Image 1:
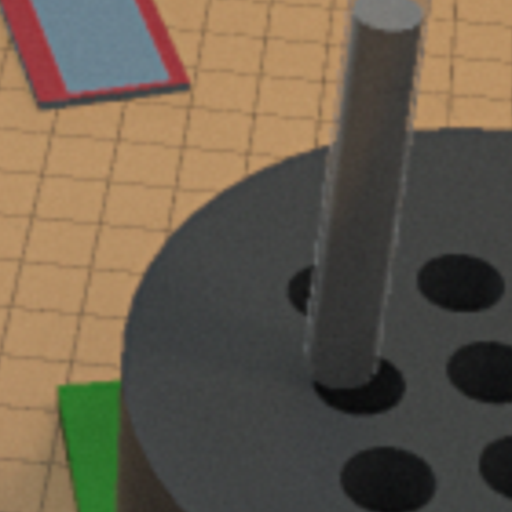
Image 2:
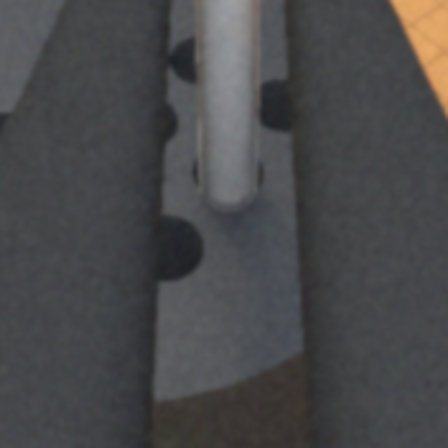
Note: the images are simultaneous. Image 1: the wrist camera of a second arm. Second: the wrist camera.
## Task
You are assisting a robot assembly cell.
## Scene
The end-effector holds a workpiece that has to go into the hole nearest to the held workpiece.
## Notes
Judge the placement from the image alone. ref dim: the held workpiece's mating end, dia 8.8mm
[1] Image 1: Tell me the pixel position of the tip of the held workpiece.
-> (339, 366)

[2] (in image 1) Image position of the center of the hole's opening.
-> (359, 383)

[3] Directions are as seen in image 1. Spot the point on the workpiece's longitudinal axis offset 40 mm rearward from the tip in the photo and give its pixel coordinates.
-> (378, 84)

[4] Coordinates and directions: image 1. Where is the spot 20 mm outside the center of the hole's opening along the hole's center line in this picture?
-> (373, 253)

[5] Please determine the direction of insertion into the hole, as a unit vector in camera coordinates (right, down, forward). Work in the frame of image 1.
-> [-0.07, 0.78, 0.63]

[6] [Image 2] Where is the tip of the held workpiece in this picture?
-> (228, 188)

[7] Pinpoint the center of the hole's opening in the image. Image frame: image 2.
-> (228, 172)

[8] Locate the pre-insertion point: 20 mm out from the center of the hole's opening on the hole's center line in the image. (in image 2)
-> (235, 76)

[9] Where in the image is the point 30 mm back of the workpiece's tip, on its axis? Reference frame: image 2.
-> (227, 42)

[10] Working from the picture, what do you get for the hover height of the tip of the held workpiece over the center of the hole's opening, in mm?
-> 0.4 mm

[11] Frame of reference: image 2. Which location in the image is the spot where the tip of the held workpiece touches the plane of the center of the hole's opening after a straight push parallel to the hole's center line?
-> (228, 190)

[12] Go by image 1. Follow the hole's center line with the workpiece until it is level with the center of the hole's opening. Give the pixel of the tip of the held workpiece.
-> (339, 369)

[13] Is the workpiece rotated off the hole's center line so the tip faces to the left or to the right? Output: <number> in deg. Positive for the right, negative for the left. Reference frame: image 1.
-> -1

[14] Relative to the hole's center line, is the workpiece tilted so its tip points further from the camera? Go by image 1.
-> No

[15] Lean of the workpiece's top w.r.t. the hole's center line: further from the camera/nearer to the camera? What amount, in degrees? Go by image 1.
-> Further, 3°

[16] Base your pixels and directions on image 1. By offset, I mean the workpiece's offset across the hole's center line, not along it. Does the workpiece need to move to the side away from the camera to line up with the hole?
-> No

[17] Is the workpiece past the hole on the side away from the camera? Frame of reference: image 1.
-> Yes

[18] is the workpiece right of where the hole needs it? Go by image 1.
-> no
